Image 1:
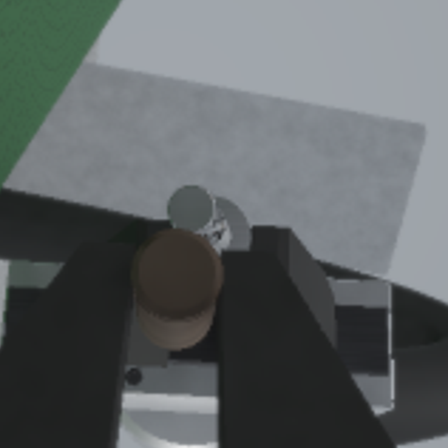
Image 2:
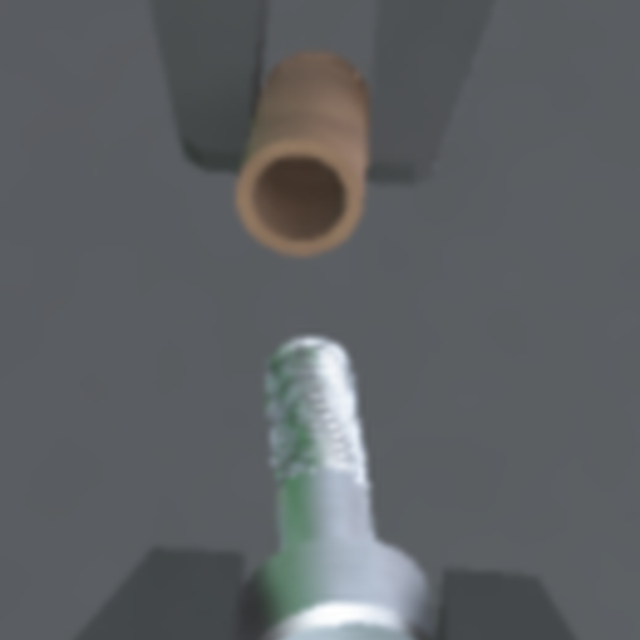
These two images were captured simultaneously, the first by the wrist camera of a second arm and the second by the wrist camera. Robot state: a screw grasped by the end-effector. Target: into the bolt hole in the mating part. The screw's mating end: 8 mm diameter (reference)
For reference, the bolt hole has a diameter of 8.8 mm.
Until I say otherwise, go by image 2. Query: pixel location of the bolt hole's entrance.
[299, 198]
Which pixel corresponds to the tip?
[308, 370]
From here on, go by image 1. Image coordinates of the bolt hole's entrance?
[174, 309]
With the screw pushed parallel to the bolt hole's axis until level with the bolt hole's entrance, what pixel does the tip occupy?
[191, 204]
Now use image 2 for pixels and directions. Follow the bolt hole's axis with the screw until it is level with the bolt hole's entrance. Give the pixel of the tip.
[309, 356]
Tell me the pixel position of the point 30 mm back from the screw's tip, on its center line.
[333, 600]
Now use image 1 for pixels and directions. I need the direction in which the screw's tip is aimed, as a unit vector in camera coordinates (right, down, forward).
[-0.14, -0.25, -0.96]
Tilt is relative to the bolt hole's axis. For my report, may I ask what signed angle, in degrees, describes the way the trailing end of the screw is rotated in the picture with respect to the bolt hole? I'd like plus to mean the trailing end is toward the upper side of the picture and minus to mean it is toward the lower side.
+7°
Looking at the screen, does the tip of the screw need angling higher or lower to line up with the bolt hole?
Higher
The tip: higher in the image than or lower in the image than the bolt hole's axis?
higher
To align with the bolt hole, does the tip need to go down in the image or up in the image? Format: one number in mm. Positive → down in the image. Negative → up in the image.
16
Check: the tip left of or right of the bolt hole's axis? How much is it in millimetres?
right, 3 mm
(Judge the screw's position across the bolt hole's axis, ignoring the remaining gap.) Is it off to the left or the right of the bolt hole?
right
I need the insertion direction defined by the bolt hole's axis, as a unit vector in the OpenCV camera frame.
[0.00, -0.37, -0.93]
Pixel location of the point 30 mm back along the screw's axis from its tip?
[209, 235]
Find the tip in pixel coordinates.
[191, 208]
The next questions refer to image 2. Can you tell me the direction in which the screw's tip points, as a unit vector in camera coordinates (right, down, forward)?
[-0.09, -0.57, 0.82]
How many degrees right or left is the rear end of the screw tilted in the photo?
8° right.
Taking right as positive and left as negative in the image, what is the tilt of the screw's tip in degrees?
-8°
